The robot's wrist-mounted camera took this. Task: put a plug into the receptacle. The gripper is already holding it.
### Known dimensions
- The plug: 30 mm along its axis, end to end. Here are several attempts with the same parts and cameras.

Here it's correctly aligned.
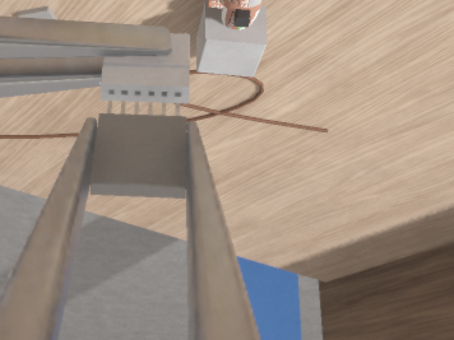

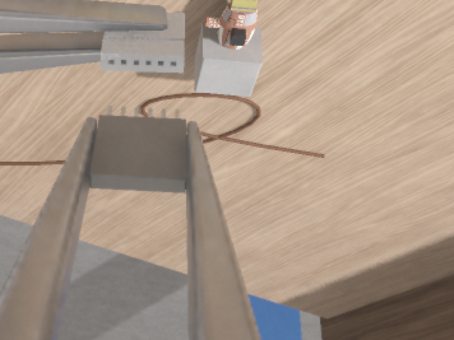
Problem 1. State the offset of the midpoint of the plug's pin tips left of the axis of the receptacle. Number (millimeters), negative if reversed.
-1.3
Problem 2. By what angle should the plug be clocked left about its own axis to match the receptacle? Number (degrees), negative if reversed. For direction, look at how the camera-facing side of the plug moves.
1
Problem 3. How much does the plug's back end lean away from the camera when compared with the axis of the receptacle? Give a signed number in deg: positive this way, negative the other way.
-4
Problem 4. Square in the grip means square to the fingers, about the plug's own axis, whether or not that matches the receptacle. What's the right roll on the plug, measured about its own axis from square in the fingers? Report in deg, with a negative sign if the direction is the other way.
1
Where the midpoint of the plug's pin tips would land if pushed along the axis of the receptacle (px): [146, 66]
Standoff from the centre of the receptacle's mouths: 19.0 mm

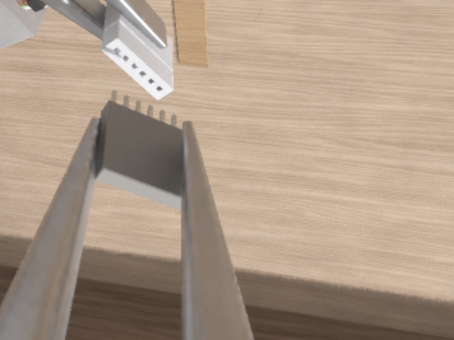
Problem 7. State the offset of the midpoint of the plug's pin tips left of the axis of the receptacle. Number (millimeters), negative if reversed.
-2.1
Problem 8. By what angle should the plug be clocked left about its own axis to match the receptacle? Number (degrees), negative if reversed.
-21
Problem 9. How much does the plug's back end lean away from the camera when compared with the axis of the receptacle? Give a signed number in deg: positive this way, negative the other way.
0
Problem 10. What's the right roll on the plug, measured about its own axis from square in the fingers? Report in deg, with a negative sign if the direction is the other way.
27
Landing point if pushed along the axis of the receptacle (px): [145, 73]
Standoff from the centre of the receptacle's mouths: 12.6 mm

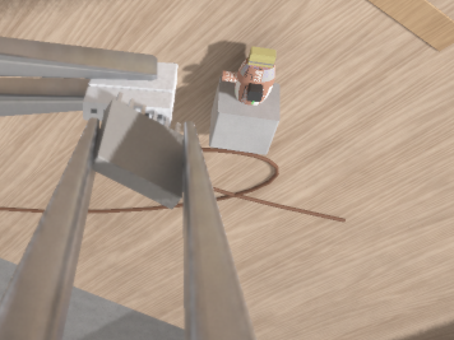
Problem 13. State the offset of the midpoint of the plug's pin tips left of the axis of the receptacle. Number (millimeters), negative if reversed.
-5.6
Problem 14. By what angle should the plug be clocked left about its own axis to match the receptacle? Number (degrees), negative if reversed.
28
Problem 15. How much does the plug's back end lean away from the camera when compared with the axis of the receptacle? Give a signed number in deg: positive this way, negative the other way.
0
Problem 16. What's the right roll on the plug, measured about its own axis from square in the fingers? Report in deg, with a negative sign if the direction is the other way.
29
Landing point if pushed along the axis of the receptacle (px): [149, 108]
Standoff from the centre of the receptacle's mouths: 0.1 mm

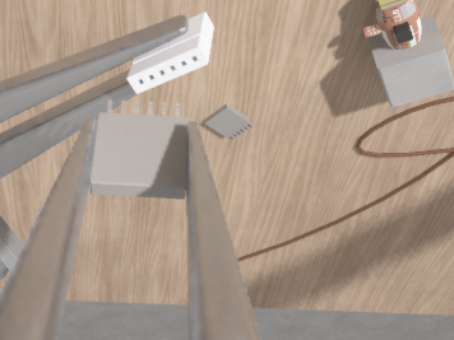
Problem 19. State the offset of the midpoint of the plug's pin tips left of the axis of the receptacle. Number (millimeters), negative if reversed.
3.7
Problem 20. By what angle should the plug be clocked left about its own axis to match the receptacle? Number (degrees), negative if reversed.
33
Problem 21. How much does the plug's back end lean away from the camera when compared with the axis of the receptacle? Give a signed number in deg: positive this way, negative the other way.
9
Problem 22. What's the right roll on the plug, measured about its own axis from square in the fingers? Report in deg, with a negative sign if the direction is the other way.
1
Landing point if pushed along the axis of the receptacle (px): [154, 66]
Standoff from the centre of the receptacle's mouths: 19.4 mm

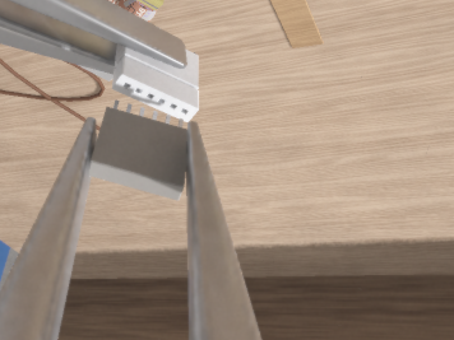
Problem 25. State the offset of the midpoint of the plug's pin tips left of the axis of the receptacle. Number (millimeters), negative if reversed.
1.6
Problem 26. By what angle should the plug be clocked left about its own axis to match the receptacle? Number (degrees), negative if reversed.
-15
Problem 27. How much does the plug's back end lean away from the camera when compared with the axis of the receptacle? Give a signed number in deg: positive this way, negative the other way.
-11
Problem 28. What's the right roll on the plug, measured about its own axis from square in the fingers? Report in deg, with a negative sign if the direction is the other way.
14
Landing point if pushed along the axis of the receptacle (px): [149, 102]
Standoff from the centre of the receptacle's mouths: 3.3 mm

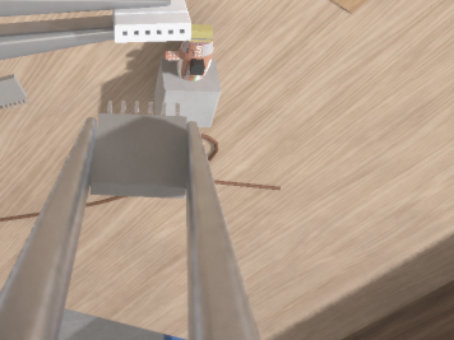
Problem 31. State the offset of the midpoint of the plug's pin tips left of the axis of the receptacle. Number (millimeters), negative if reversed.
5.8
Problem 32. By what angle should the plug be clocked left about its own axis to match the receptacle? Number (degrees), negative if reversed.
0
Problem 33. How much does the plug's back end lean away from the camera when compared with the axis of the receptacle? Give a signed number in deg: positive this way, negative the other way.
10
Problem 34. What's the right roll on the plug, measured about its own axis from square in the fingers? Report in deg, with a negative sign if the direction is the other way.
0
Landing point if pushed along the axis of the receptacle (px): [134, 35]
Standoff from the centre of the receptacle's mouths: 39.8 mm
